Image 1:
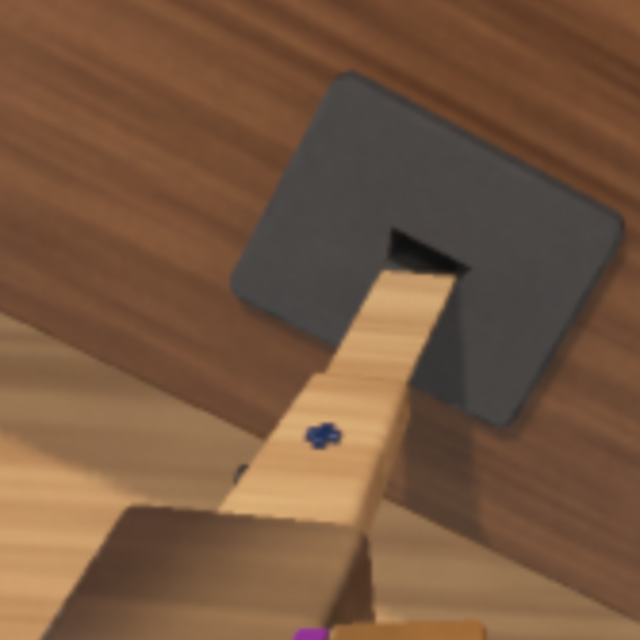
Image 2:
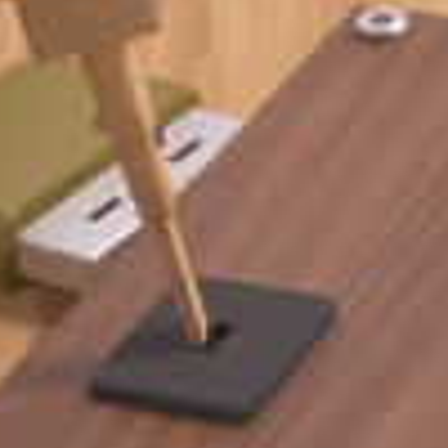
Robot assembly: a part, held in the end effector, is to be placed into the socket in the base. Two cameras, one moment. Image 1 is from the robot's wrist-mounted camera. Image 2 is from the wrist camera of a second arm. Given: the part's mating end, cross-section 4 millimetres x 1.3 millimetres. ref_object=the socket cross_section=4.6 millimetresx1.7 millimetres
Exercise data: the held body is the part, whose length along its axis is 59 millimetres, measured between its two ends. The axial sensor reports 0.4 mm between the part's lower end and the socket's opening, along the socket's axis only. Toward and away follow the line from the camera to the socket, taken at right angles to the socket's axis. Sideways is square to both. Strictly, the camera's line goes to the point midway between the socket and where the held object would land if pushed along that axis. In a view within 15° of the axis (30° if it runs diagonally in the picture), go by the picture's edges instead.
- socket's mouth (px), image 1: x=424, y=261
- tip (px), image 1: x=419, y=283
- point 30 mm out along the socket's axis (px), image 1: x=286, y=528
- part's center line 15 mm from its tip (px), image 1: x=337, y=444
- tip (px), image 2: x=198, y=333
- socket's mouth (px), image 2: x=212, y=337
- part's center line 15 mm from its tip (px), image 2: x=144, y=163
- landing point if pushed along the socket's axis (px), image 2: x=198, y=337
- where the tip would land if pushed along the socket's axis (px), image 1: x=421, y=281
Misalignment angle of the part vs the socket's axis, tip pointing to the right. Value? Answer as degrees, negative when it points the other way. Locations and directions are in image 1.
0
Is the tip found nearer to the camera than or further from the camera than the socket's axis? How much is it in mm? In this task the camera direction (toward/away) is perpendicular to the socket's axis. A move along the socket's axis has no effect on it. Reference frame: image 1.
1.1 mm further
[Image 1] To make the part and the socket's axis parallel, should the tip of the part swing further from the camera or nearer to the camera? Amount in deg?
11° further
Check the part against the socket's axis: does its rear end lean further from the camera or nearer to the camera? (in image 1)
further
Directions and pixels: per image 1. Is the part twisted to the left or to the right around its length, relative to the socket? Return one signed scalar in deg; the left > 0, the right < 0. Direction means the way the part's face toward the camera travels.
27
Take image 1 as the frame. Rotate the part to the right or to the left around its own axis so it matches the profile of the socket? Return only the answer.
right
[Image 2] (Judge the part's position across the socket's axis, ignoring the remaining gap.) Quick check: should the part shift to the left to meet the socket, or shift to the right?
It should shift to the right.
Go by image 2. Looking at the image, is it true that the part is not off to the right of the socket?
Yes
